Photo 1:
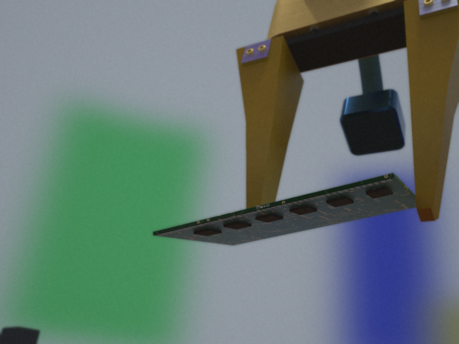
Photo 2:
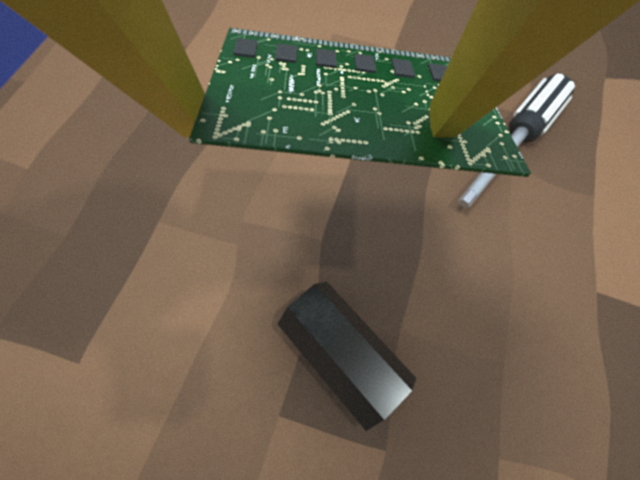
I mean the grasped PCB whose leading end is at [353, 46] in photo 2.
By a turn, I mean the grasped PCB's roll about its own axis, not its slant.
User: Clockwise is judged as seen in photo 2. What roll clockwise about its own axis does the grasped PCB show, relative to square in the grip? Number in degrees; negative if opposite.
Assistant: 7
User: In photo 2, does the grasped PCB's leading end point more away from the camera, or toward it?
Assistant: away
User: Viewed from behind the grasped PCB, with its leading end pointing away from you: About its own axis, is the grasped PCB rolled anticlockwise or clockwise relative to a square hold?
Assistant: clockwise
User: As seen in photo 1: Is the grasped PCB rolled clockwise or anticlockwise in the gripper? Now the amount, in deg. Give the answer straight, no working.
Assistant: anticlockwise, 7 degrees
